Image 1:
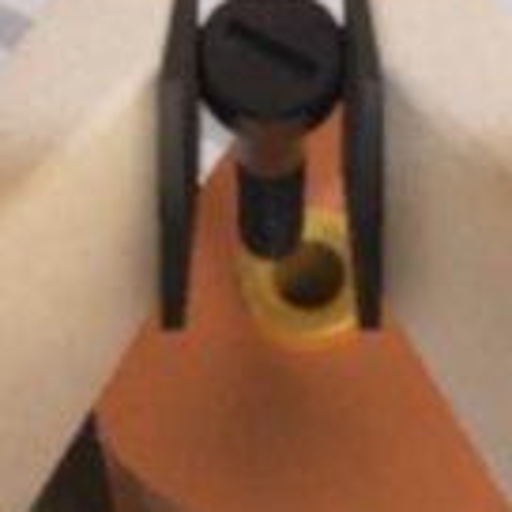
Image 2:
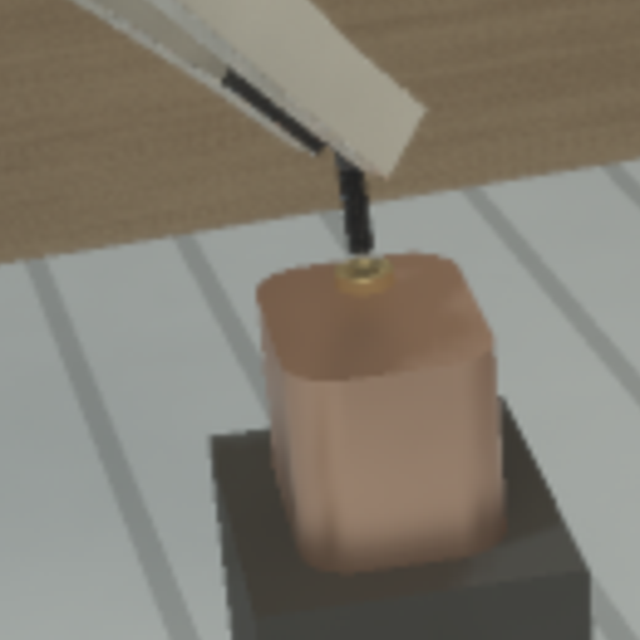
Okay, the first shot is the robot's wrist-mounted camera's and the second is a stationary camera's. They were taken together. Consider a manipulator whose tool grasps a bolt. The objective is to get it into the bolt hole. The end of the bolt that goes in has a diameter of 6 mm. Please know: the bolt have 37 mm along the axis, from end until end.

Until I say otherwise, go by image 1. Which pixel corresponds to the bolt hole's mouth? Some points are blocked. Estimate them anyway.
[308, 268]

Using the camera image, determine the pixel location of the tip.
[271, 232]

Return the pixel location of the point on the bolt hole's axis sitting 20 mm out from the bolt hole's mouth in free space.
[312, 168]

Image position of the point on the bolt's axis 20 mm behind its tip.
[271, 143]

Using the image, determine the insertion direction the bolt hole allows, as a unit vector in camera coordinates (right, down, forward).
[0.00, 0.55, 0.84]

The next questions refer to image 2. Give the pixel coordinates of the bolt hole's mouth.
[364, 267]

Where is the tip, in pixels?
[361, 249]

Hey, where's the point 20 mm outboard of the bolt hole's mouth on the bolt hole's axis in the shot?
[356, 179]

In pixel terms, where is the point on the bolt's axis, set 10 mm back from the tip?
[355, 207]

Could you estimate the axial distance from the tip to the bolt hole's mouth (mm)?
2.4

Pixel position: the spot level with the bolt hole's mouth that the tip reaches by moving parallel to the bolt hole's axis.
[362, 259]

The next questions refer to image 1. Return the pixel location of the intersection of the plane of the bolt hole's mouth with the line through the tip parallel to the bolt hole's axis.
[271, 243]

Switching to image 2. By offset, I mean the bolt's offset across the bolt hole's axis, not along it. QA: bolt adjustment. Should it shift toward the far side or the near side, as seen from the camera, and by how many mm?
Near side, 4.2 mm

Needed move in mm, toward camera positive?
4.2 mm

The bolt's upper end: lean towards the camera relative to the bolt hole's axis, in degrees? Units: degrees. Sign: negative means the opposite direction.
2
